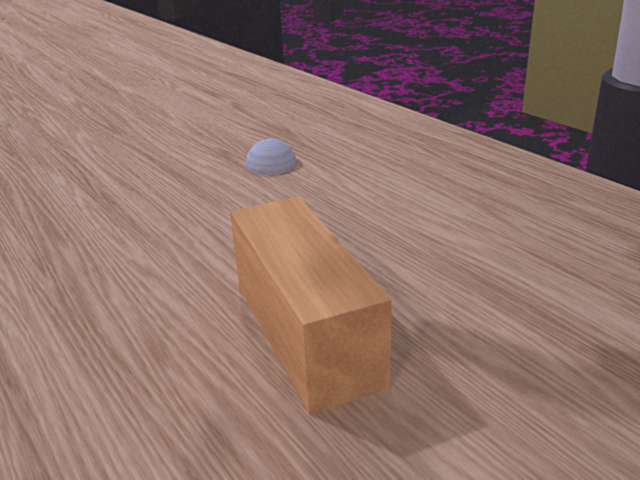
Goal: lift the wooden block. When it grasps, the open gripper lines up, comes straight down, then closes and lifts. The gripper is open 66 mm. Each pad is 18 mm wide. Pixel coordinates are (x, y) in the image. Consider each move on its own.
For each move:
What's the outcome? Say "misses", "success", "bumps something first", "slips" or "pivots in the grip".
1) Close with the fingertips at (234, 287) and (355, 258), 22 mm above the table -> success
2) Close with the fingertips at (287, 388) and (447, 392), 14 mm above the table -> slips
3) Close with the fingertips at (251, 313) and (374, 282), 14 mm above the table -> success
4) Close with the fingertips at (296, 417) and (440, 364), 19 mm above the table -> misses
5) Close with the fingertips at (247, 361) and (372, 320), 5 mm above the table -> success
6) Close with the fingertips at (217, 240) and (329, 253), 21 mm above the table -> slips
